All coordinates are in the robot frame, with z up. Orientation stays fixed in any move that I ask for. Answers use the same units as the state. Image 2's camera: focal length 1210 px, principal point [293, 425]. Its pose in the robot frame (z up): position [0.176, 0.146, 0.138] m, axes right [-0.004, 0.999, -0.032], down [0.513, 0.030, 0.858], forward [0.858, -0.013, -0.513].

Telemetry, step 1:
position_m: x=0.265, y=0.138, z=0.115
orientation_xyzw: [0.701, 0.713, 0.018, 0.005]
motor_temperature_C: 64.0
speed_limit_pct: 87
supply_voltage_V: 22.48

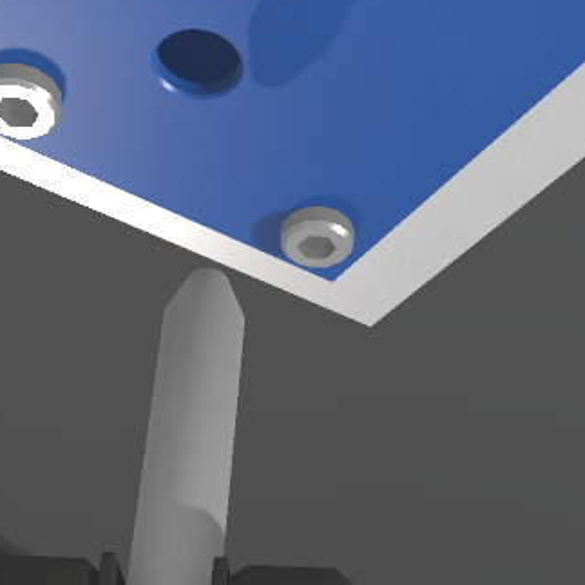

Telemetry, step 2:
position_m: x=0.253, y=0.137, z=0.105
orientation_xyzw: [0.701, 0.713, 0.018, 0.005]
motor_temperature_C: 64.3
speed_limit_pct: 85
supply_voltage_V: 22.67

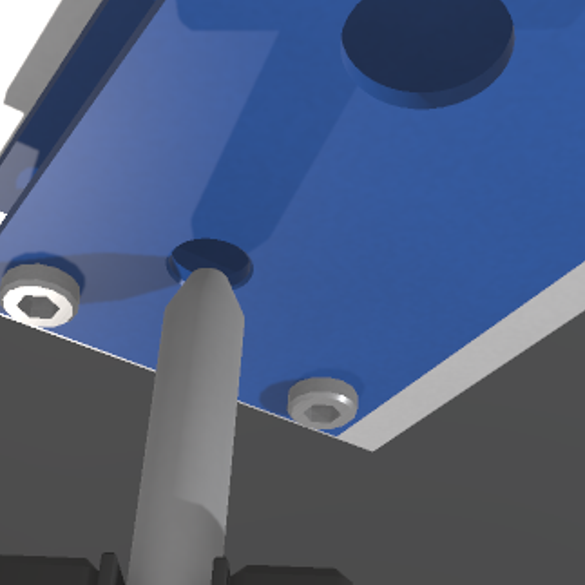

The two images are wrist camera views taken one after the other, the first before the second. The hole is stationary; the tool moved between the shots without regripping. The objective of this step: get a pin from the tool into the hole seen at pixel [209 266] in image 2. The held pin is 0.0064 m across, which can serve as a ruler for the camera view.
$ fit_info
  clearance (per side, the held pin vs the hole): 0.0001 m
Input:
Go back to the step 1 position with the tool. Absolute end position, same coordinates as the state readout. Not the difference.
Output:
x=0.265, y=0.138, z=0.115

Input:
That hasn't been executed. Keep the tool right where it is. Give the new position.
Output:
x=0.253, y=0.137, z=0.105
